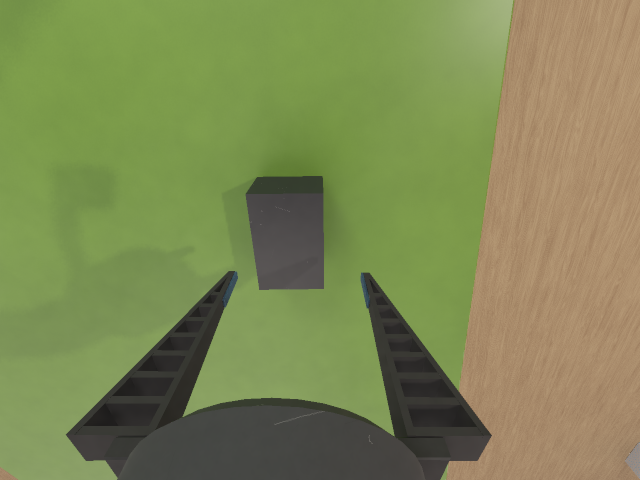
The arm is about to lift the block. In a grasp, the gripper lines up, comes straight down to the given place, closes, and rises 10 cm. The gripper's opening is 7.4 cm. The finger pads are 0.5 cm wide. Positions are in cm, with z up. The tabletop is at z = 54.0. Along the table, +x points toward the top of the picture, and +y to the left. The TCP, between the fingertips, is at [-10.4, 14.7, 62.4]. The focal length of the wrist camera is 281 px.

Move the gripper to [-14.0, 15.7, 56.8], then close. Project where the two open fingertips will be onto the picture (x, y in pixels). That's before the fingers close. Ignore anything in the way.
[247, 270] and [335, 271]

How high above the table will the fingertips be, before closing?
2.8 cm

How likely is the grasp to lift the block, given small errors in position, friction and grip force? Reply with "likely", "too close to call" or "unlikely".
likely

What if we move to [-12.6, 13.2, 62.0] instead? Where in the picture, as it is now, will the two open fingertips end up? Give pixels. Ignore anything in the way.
[265, 299] and [379, 300]

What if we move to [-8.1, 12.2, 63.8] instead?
[271, 254] and [413, 255]

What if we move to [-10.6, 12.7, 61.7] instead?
[271, 271] and [388, 272]

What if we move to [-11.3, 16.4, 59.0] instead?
[226, 257] and [329, 258]

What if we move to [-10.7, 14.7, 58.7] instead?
[251, 248] and [353, 249]

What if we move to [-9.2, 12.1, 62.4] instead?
[278, 258] and [404, 259]

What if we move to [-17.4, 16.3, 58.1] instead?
[242, 312] and [329, 312]

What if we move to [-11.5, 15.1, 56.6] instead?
[251, 243] and [344, 244]
